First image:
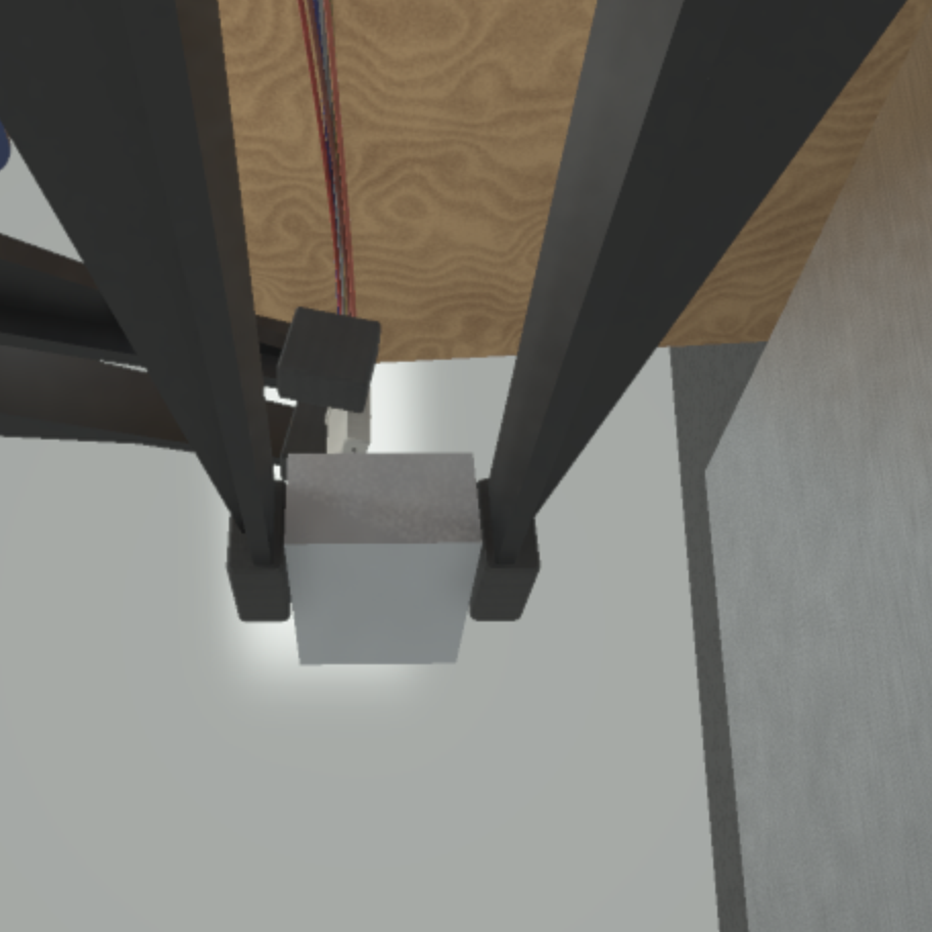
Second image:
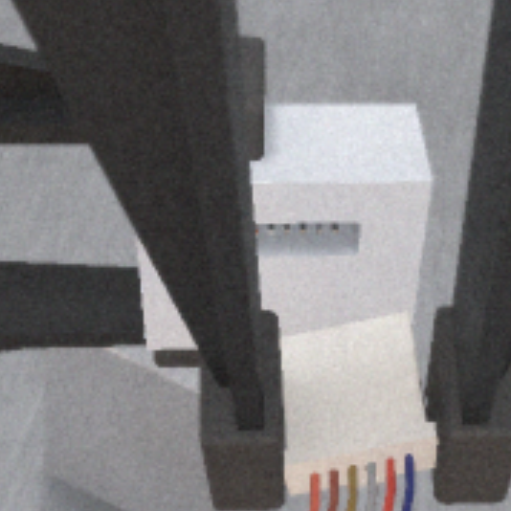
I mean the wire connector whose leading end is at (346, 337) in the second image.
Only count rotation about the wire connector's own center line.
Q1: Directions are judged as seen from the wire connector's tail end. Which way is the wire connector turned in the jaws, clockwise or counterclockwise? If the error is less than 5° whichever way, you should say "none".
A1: counterclockwise
